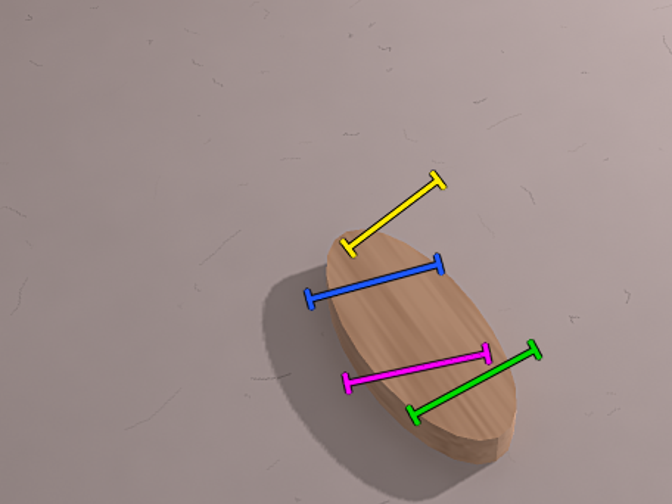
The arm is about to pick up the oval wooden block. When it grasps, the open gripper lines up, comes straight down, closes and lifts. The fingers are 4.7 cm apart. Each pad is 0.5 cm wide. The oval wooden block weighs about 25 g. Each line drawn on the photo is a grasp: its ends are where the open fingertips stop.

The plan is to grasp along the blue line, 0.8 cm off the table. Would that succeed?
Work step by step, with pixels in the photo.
Open fingertips: (309, 299) and (439, 264)
Way in: clear.
The fingers overlap it by 0.5 cm from their tips.
Width at the pads: 3.6 cm
Once gripped, the pads press on it about 15° from head-on.
Weight: about 25 g
Center of mass: (416, 340), 2.8 cm horizontally from the middle of where it's gripped
The pads can hold that.
Answer: Yes
